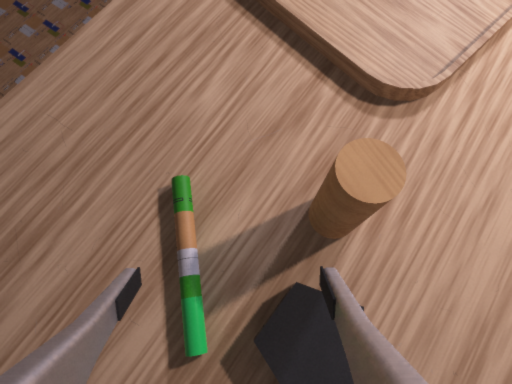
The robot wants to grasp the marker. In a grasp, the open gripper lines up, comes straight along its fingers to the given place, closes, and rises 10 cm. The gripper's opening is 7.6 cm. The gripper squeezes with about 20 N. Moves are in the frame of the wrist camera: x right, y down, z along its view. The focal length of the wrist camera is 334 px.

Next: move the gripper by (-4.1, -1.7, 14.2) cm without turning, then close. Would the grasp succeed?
Yes.

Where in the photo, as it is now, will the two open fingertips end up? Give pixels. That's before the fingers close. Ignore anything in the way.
(149, 213) and (239, 213)

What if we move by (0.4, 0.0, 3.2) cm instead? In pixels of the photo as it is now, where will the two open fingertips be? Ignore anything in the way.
(169, 260) and (315, 259)

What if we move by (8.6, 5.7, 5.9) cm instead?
(317, 345) and (443, 344)

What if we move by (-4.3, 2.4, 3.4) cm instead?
(81, 305) and (226, 304)

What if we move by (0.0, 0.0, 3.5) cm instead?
(163, 258) and (307, 257)
